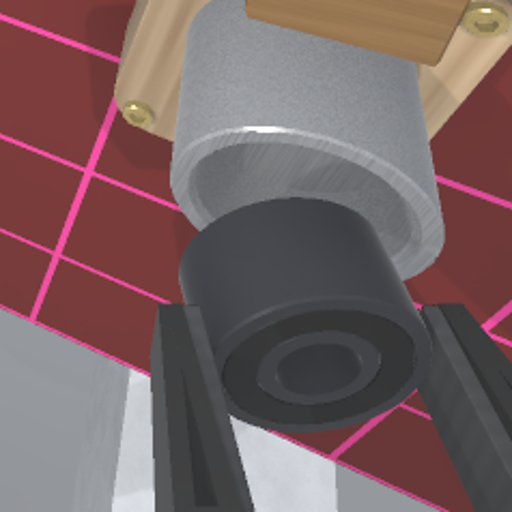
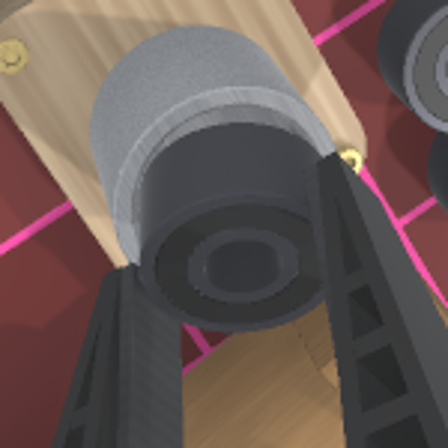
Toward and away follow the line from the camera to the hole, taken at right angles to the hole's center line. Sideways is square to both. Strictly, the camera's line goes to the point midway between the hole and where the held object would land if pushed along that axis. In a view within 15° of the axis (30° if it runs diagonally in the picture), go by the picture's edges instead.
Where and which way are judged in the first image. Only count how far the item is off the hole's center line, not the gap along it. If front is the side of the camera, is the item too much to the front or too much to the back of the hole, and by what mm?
Too much to the back, 3.2 mm.
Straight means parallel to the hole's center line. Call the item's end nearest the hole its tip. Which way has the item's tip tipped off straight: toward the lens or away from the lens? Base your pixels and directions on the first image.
Away from the lens, by 5°.
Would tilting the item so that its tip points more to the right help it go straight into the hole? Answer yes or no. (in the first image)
yes
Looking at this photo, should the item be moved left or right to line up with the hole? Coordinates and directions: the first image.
It should be moved right.
